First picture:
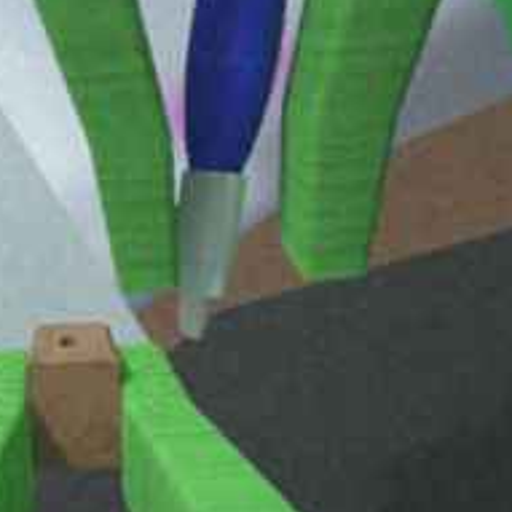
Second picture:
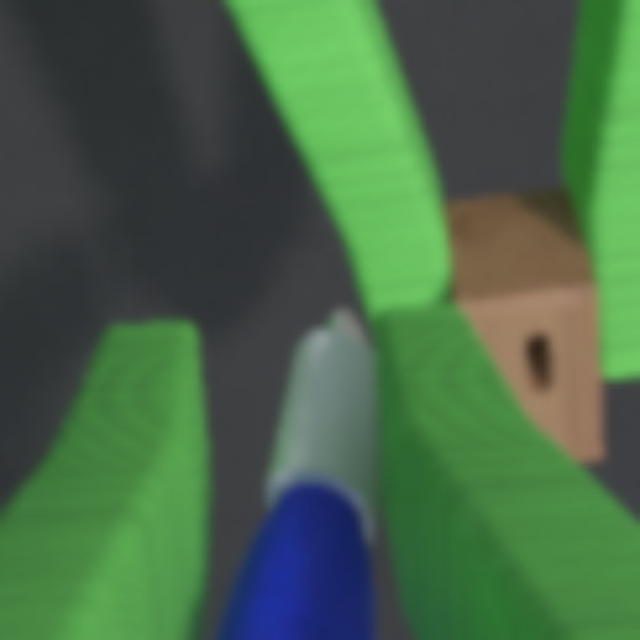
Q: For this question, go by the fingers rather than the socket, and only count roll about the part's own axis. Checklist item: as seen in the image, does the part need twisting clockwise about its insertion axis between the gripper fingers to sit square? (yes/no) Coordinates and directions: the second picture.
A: Yes
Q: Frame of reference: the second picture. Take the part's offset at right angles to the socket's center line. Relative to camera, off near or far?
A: Near
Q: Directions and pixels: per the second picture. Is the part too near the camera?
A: Yes
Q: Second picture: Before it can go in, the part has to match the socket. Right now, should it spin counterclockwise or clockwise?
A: clockwise
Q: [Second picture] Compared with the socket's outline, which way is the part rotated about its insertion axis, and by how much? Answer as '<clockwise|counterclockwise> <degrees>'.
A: counterclockwise 16
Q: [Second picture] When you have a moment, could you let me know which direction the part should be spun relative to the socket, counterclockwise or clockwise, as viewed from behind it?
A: Clockwise
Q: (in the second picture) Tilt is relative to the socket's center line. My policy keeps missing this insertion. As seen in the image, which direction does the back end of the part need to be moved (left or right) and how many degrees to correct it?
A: Right, 9 degrees
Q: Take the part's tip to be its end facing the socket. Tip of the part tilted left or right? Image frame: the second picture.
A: Right
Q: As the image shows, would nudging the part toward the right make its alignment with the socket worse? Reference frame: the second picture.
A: No
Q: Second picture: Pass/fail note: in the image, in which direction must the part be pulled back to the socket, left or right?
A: Right
